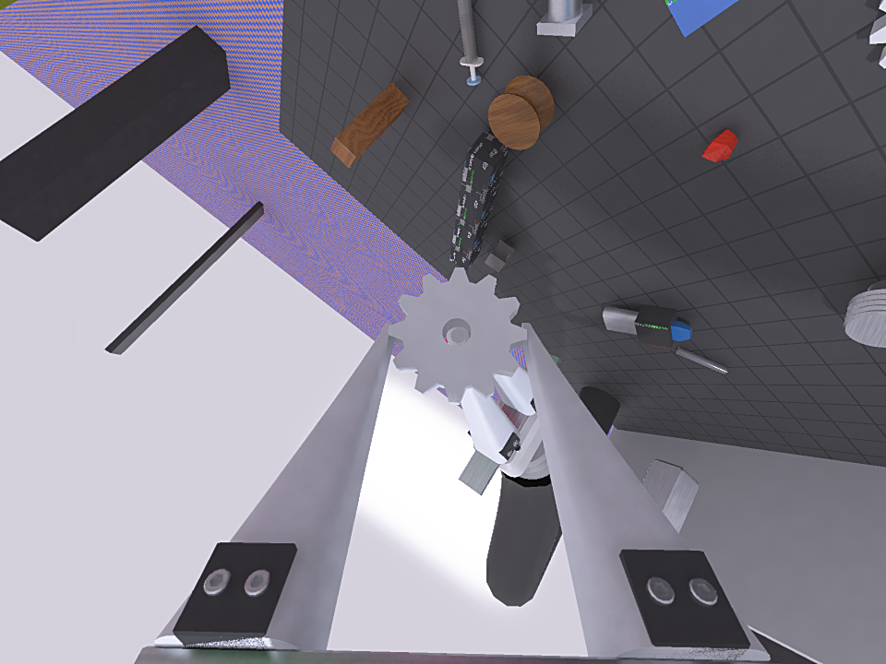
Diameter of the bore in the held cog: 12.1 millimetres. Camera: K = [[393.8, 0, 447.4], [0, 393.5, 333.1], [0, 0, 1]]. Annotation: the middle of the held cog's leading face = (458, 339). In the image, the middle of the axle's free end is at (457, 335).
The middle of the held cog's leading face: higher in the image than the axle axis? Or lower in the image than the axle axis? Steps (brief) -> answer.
Leading end at (458, 339), axle at (457, 335)
Gap along the axis ≈ 4.2 mm
Pushed straight on, it lands at (458, 340)
Its miss has a component of 4.7 px toward the bottom of the picture
Scale that way ≈ 2.14 px/mm
Offset = 4.7 / 2.14 = 2.2 mm
Answer: lower
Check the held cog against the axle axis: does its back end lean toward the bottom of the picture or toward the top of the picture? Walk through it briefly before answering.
Leading end at (458, 339)
10 mm back along its center line: (457, 334)
If it were straight, that would be at (457, 336)
The difference has a component of 2.7 px toward the top of the picture
At about 2.31 px/mm, that's 2.7 / 2.31 = 1.2 mm
Its back end leans asin(1.2 / 10) = 7° that way, so its leading end points toward the bottom of the picture
Answer: up
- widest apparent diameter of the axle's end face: 14 px
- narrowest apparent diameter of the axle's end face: 14 px
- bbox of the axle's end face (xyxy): [450, 328, 464, 342]
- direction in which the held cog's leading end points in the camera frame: [0.07, 0.25, 0.97]
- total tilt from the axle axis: 7°
